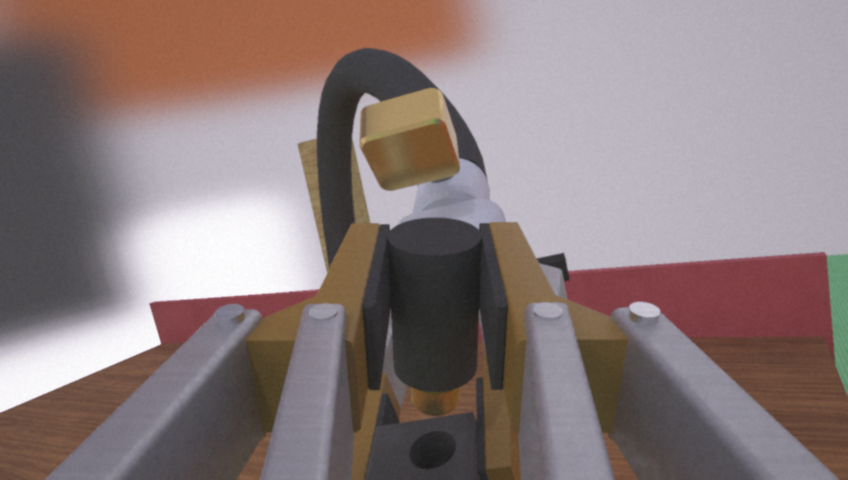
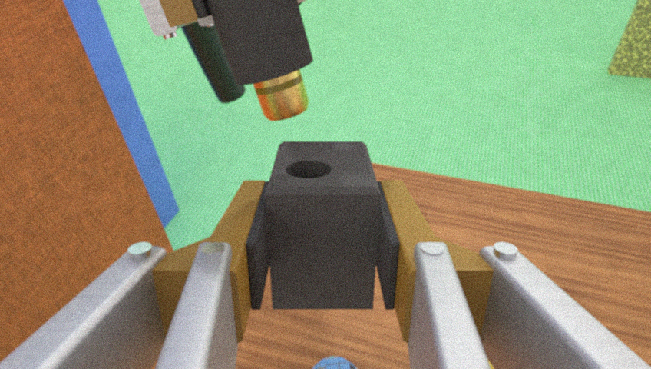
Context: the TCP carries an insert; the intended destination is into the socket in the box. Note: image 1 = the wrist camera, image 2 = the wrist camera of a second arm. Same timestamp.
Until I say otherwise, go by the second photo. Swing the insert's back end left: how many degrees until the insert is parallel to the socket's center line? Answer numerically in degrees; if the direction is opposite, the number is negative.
-15

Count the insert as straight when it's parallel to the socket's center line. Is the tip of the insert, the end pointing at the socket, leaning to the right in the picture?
Yes

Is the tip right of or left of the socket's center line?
left

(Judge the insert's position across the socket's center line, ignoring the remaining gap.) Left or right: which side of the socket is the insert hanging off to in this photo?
left
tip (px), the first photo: (435, 400)
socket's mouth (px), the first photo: (432, 449)
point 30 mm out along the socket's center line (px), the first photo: (400, 364)
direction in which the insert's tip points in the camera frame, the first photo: [0.02, 0.90, 0.43]
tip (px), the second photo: (287, 112)
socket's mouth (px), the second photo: (308, 169)
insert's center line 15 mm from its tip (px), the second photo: (270, 57)
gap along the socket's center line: 16.5 mm
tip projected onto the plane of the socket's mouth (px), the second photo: (289, 169)
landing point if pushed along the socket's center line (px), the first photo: (451, 446)
